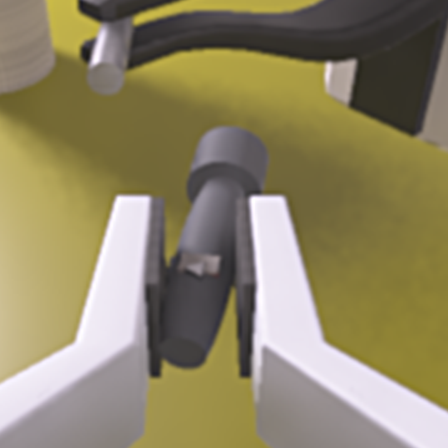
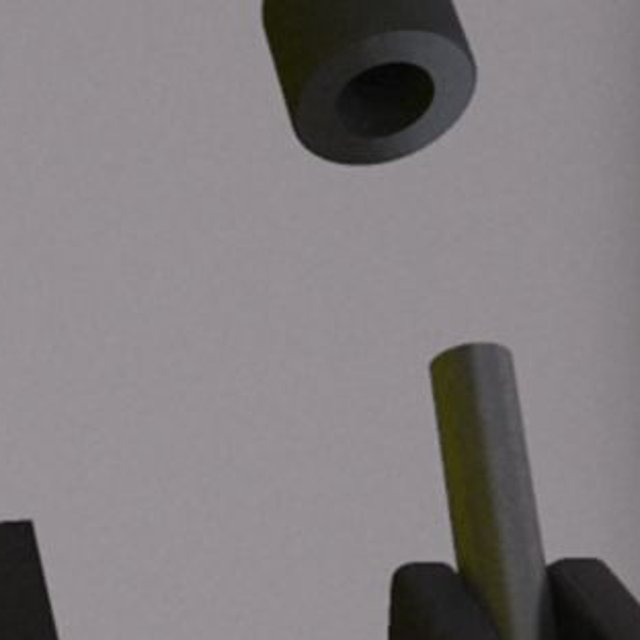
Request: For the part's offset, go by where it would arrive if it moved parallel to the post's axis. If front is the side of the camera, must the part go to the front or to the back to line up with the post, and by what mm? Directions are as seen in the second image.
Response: To the back, 22 mm.

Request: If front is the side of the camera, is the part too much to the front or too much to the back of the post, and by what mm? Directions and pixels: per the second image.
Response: Too much to the front, 22 mm.

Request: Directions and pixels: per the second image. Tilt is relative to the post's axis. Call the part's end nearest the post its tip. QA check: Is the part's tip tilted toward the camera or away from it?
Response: The tip is tilted 8° toward the camera.

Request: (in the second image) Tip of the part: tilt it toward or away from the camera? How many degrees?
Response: Away, 8°

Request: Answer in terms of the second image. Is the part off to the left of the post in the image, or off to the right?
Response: It's off to the left.

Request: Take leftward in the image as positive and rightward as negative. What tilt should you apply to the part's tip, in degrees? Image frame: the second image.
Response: 8°

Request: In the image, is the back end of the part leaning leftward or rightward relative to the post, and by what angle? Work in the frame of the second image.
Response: Leftward, 8°

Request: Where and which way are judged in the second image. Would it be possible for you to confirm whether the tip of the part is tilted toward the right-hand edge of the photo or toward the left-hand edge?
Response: It is tilted toward the right-hand edge.
